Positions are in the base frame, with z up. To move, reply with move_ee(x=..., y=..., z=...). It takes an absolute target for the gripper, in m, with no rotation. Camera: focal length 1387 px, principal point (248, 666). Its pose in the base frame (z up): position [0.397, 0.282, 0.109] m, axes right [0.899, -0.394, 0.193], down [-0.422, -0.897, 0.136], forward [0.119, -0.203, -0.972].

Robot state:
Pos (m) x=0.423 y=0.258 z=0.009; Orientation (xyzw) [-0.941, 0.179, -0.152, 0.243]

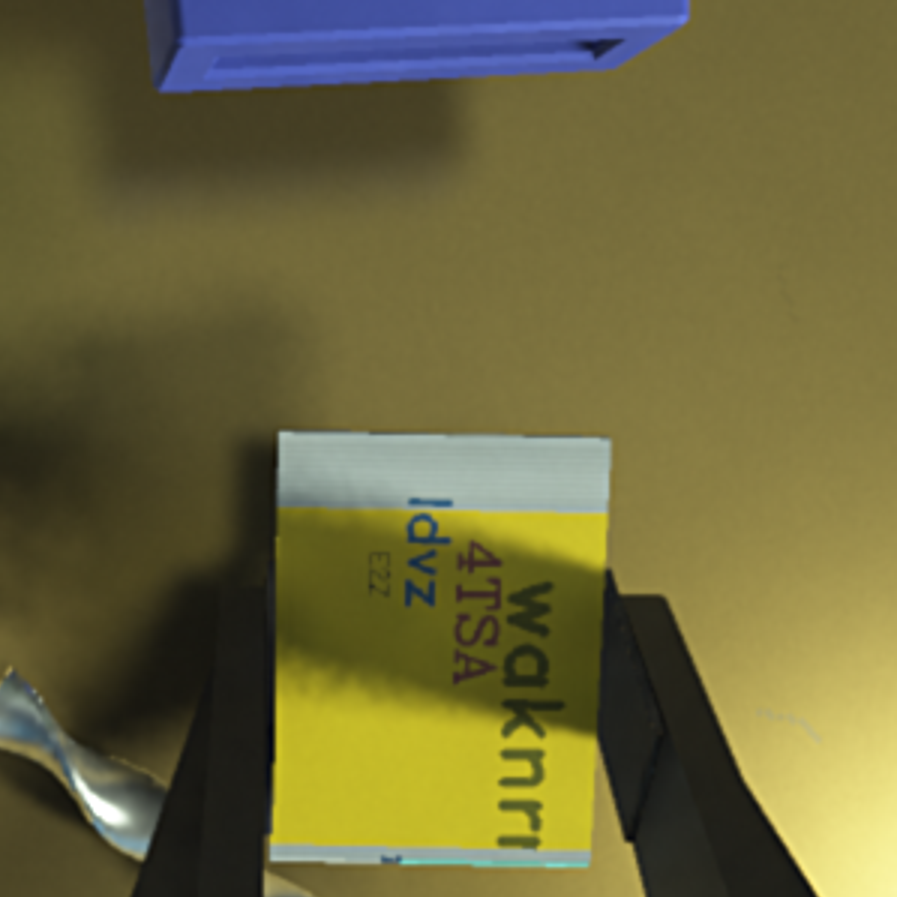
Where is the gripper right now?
x=0.423 y=0.258 z=0.009
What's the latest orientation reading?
[-0.941, 0.179, -0.152, 0.243]
